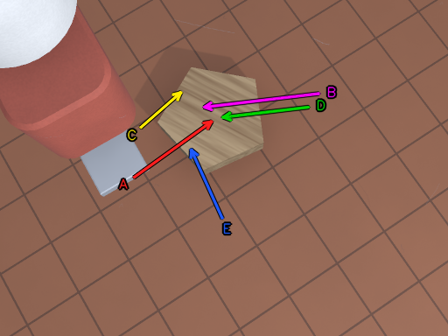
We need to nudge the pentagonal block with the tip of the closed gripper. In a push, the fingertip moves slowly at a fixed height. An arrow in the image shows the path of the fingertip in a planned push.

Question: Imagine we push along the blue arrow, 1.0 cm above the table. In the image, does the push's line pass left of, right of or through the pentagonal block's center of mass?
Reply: Left of it

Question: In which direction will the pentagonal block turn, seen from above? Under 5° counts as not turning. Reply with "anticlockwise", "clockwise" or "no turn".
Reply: clockwise
